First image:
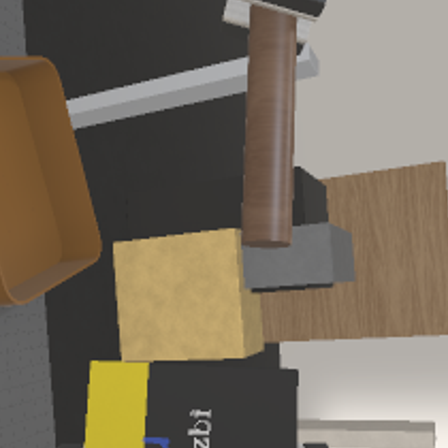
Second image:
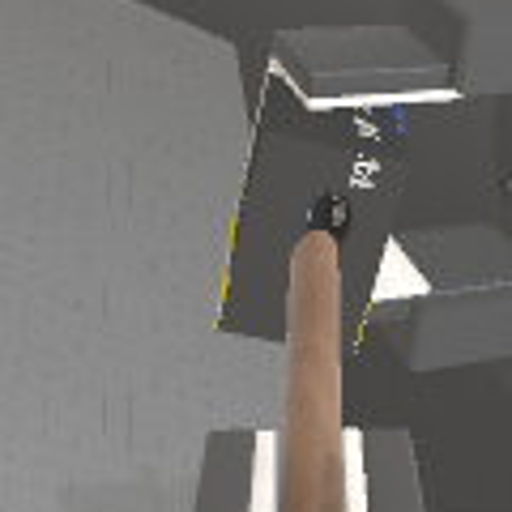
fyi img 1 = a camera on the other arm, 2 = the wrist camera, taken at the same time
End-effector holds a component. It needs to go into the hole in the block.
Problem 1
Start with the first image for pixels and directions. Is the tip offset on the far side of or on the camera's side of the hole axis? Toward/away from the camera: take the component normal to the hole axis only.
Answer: far side
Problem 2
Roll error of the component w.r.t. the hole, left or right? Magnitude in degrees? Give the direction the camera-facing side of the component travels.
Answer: right, 2°
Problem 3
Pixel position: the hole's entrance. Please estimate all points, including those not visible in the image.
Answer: [226, 368]
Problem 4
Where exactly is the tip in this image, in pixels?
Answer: [266, 244]
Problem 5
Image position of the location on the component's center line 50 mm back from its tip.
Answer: [272, 37]
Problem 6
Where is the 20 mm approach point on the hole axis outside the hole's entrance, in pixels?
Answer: [230, 274]
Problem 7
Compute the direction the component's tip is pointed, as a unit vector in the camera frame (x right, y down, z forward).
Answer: [-0.05, 0.99, -0.16]
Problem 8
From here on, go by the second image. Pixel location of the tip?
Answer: [314, 262]
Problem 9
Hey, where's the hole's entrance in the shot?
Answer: [328, 224]
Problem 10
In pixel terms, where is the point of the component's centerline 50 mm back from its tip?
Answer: [310, 483]
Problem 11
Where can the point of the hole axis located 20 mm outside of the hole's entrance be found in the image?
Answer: [328, 283]
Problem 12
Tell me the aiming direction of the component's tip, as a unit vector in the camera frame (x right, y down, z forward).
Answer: [-0.01, -0.39, 0.92]
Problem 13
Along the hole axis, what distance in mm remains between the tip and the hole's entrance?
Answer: 28 mm
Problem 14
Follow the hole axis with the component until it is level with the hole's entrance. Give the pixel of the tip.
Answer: [315, 182]
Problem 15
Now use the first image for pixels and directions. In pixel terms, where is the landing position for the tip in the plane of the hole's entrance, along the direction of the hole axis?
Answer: [262, 370]
